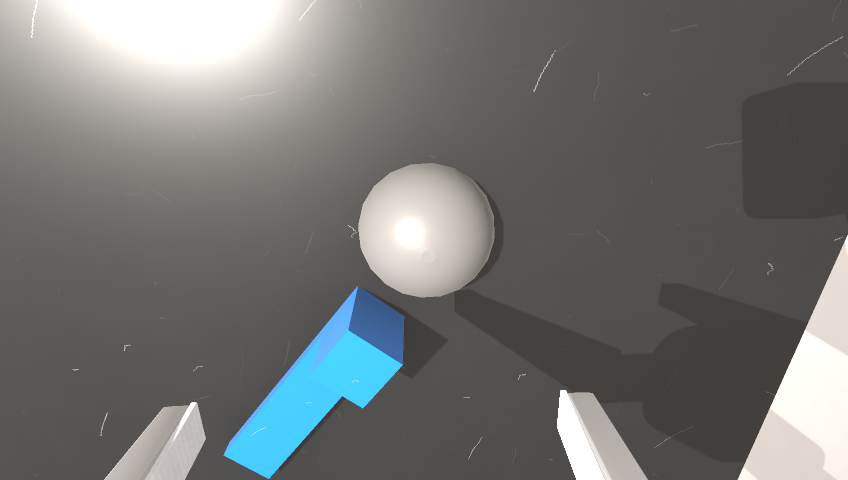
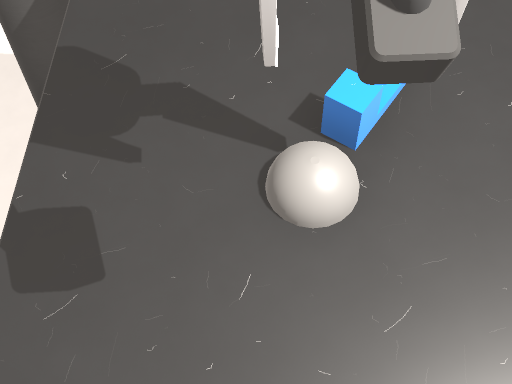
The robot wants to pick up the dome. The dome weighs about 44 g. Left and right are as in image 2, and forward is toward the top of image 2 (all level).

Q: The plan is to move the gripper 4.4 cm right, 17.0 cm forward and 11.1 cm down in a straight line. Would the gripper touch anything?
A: No
